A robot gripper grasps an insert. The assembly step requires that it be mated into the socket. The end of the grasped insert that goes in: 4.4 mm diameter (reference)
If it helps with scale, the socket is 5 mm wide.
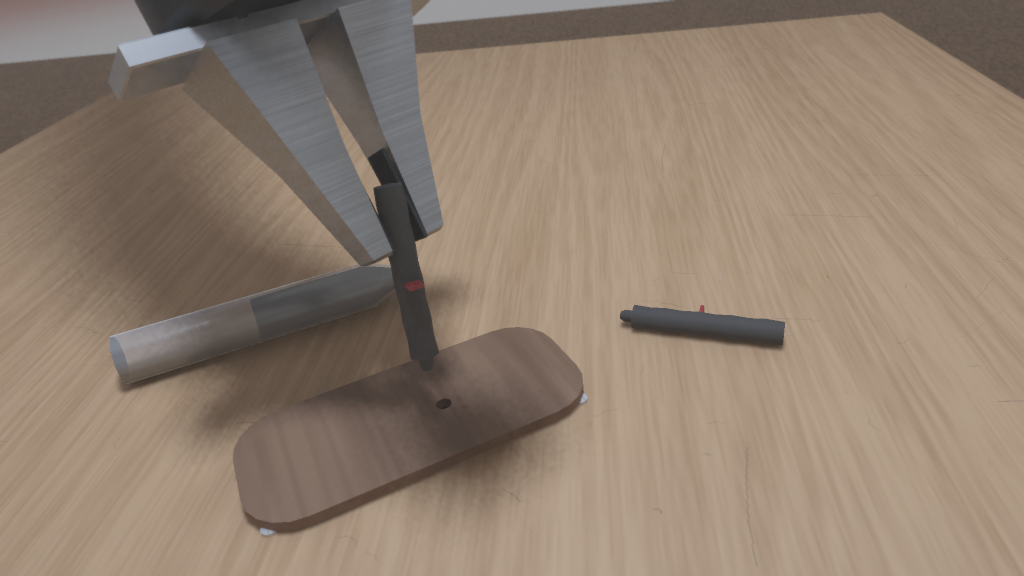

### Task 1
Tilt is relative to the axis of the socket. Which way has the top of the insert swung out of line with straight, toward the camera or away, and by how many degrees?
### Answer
Away from the camera, 16°
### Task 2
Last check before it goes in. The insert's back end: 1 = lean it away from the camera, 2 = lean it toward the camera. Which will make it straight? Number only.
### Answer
2
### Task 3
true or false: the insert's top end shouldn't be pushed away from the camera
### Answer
true
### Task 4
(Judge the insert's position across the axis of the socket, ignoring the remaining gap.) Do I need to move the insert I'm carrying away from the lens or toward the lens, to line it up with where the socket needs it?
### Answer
I need to move it away from the lens.
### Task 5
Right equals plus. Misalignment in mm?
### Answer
-3 mm
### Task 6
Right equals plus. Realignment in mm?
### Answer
3 mm
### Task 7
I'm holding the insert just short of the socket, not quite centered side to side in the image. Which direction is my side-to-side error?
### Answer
Leftward.
